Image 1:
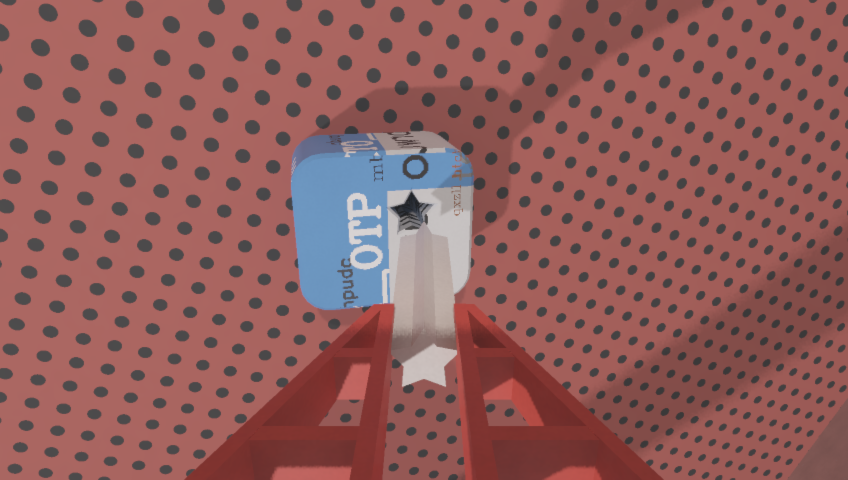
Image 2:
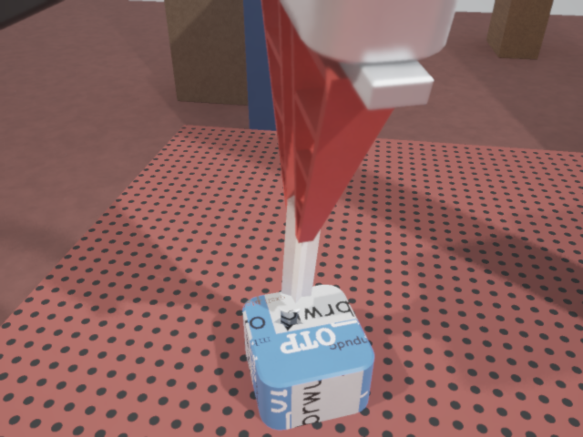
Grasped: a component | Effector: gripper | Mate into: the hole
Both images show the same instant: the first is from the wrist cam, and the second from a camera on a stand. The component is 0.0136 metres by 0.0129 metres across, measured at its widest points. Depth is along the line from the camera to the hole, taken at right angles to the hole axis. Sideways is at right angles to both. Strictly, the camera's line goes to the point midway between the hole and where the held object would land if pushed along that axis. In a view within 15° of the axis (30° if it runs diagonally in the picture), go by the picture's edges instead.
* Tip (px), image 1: (423, 244)
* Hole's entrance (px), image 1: (412, 213)
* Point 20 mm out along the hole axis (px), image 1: (426, 235)
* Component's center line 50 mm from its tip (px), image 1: (423, 335)
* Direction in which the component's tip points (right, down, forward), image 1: [0.00, -0.37, 0.93]
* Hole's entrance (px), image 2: (288, 318)
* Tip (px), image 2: (296, 290)
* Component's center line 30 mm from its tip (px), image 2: (301, 248)
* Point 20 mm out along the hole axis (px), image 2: (288, 286)
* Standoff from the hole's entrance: 17 mm
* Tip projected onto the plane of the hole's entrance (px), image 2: (296, 317)
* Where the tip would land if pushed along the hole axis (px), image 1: (412, 224)

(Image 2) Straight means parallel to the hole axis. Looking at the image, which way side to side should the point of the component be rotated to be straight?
Right

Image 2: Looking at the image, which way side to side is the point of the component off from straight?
Left

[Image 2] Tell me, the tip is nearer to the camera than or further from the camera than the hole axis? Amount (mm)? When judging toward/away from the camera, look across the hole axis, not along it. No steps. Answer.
Further, 1 mm

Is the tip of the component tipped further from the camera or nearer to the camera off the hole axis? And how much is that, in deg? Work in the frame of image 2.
Further, 12°

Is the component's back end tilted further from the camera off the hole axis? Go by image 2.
No
